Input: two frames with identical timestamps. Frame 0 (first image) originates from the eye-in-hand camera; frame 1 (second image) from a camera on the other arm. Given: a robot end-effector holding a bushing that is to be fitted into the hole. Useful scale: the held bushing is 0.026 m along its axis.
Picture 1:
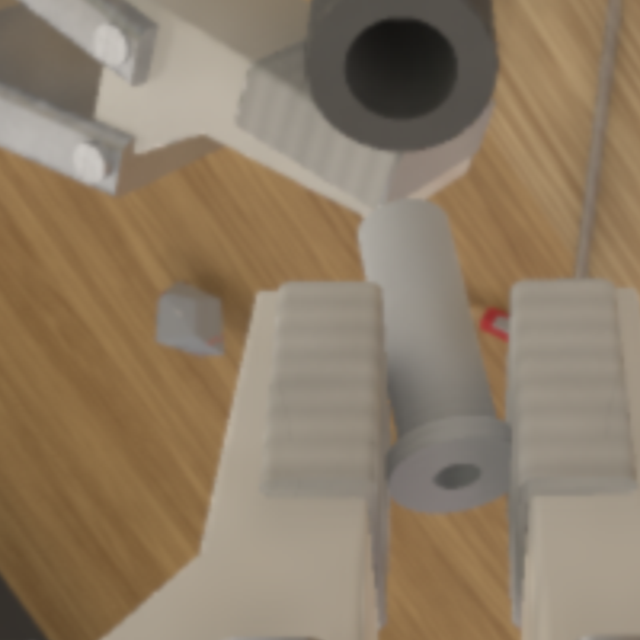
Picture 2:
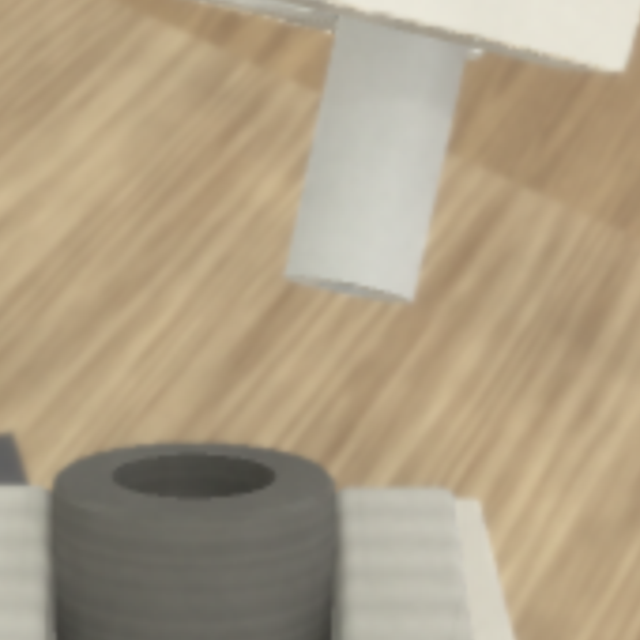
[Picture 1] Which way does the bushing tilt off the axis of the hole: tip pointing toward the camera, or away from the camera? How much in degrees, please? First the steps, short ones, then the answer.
If it were straight, the bushing would be seen about 34° from end-on
It's seen about 49° from end-on
Its back end leans 49 - 34 = 15° away from the camera, so its tip points toward the camera
Final answer: toward, 15°
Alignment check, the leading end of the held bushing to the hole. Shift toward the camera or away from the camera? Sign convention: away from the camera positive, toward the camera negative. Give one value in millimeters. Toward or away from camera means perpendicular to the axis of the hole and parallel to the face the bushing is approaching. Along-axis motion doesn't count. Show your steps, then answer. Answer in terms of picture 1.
Picture 1: tip at (403, 229), hole at (401, 69)
Picture 2: tip at (348, 289), hole at (193, 475)
Let g be the gap along the axis, d the offset away from picture 1's camera, and s the offset to the right in picture 1
s ≈ 0.3 mm
In picture 1 it looks 14.3 mm out along the axis: 0.46 g + 0.89 d = 14.3
In picture 2 it looks 11.8 mm out along the axis: 0.96 g + 0.07 d + 0.26 s = 11.8
Solving: g = 11.5 mm, d = 10.1 mm
Final answer: -10.1
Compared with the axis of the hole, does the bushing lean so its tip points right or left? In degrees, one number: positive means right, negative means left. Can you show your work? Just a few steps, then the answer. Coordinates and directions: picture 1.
Tip at (403, 229)
20 mm back along its center line: (443, 411)
If it were straight, that would be at (402, 369)
The difference has a component of 41.8 px right
At about 12.42 px/mm, that's 41.8 / 12.42 = 3.4 mm
Its back end leans asin(3.4 / 20) = 10° that way, so its tip points left
Final answer: -10
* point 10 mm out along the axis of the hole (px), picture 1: (400, 122)
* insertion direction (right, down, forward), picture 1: [-0.01, -0.60, 0.80]
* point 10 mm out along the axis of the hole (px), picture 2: (194, 319)
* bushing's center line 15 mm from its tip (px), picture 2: (399, 52)
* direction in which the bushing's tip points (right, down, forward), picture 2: [-0.20, 0.98, 0.08]
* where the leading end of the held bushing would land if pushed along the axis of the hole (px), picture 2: (342, 463)
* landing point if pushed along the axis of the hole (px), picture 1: (403, 164)
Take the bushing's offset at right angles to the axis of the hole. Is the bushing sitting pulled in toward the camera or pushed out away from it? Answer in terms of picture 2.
Pushed out away from the camera, 3.5 mm.
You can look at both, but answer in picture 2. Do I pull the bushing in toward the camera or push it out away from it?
Pull it in toward the camera, 3.5 mm.
